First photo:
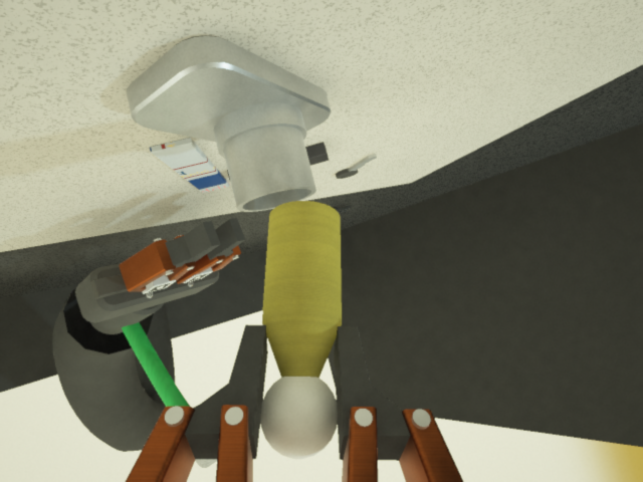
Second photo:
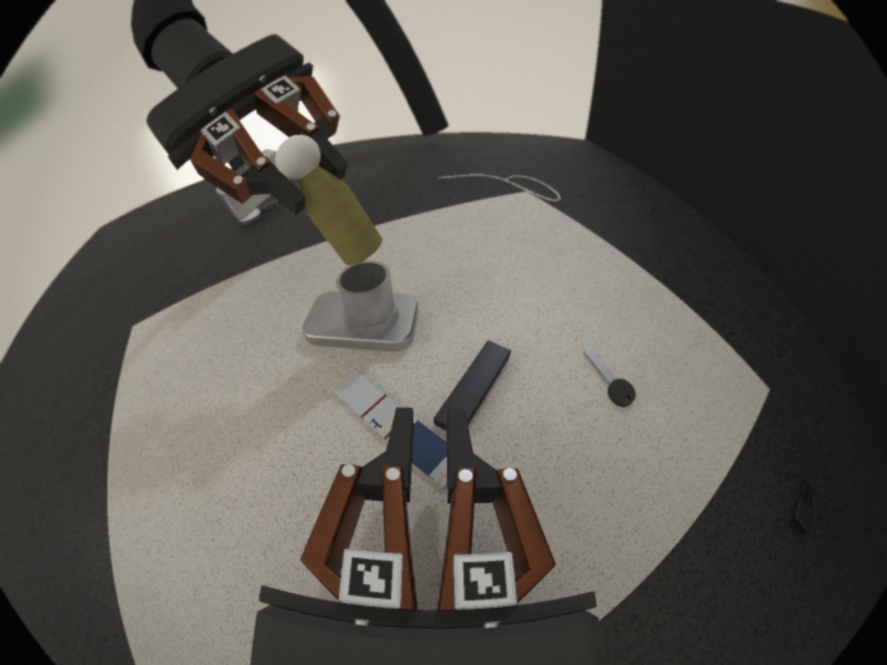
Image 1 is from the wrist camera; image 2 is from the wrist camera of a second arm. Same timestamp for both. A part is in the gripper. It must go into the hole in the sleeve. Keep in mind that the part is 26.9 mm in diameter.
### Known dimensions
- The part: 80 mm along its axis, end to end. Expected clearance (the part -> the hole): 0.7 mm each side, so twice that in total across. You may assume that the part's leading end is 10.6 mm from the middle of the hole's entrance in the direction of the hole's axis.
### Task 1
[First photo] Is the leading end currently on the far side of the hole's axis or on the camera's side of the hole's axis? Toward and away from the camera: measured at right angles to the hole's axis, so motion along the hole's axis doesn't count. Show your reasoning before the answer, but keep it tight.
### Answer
The first photo: leading end at (304, 217), hole at (277, 200)
The second photo: leading end at (363, 250), hole at (362, 276)
Let g be the gap along the axis, d the offset away from the first photo's camera, and s the offset to the right in the first photo
s ≈ 8.8 mm
In the first photo it looks 8.8 mm out along the axis: 0.98 g + 0.2 d - 0.01 s = 8.8
In the second photo it looks 15.1 mm out along the axis: 0.81 g - 0.5 d + 0.31 s = 15.1
Solving: g = 10.6 mm, d = -7.6 mm
Answer: Camera's side
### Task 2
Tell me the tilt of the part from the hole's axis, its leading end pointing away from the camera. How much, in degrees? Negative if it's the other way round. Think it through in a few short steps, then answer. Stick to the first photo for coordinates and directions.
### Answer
If it were straight, the part would be seen about 82° from end-on
It's seen about 63° from end-on
Its back end leans 82 - 63 = 19° towards the camera, so its leading end points away from the camera
Answer: 19
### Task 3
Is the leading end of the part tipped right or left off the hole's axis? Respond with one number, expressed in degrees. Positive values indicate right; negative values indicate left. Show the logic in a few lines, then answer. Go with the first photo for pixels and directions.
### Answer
Leading end at (304, 217)
50 mm back along its center line: (301, 353)
If it were straight, that would be at (337, 346)
The difference has a component of 36.5 px left
At about 2.87 px/mm, that's 36.5 / 2.87 = 12.7 mm
Its back end leans asin(12.7 / 50) = 15° that way, so its leading end points right
Answer: 15
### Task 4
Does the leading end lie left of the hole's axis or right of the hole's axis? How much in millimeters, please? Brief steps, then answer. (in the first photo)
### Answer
Leading end at (304, 217), hole at (277, 200)
Gap along the axis ≈ 10.6 mm
Pushed straight in, it lands at (298, 190)
Its miss has a component of 22.4 px right
Scale that way ≈ 2.54 px/mm
Offset = 22.4 / 2.54 = 8.8 mm
Answer: 8.8 mm right
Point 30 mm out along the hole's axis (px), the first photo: (295, 272)
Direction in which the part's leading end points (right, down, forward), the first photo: [0.01, -0.91, 0.41]
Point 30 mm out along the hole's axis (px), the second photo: (353, 232)
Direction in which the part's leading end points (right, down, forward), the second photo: [0.41, 0.62, 0.67]
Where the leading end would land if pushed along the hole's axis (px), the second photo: (366, 265)
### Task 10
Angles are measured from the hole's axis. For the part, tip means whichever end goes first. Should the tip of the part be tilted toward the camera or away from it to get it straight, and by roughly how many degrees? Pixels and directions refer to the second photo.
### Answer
Away from the camera, 8°
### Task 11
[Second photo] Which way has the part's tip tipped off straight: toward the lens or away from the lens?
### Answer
Toward the lens, by 8°.
